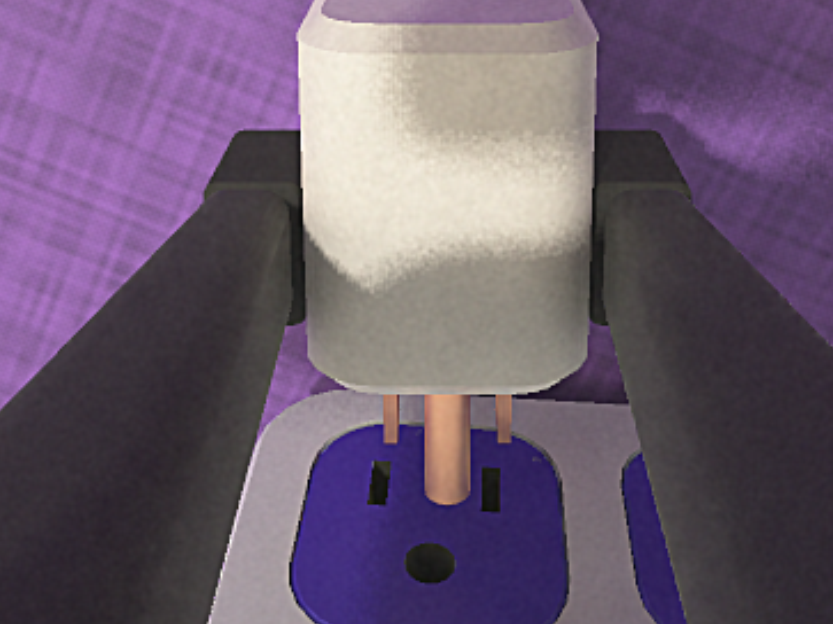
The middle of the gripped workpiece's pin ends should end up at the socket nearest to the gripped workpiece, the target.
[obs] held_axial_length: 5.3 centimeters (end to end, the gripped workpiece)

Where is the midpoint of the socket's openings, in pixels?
(432, 520)
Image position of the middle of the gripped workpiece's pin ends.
(447, 457)
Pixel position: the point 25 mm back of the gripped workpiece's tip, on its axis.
(447, 248)
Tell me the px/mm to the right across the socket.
9.1
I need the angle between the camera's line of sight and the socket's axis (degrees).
47
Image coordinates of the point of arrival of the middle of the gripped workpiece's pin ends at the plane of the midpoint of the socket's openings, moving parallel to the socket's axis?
(445, 501)
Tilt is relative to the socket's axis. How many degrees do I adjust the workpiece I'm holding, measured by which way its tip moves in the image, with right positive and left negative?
-2°
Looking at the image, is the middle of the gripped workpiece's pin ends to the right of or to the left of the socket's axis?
right
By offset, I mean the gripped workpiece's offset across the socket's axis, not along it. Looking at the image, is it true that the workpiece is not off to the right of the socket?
No
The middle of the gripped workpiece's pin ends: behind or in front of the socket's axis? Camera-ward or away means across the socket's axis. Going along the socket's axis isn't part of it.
behind
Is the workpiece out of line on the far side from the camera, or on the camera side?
On the far side from the camera, 2.8 mm.
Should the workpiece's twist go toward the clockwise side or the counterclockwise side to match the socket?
clockwise
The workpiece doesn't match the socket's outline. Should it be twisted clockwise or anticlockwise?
clockwise
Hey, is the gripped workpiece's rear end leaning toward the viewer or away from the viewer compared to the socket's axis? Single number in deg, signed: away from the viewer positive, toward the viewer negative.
+5
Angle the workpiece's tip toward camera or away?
away
